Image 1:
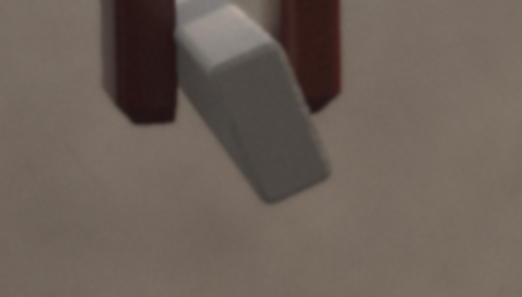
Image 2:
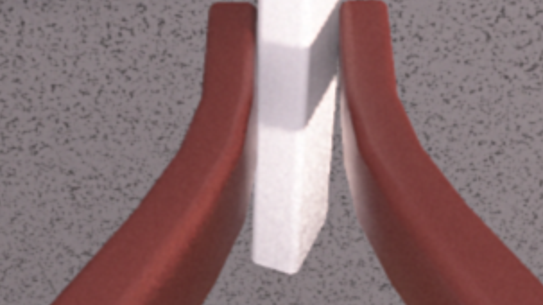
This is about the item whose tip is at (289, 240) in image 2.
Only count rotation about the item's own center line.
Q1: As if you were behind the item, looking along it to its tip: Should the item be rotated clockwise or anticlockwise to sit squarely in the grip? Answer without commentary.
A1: Anticlockwise
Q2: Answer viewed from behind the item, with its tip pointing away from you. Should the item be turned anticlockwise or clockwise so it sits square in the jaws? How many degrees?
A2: 21° anticlockwise
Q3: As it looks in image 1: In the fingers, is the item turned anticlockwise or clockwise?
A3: Anticlockwise
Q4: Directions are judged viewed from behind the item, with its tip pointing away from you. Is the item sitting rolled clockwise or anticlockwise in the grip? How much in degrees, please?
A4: 21° clockwise
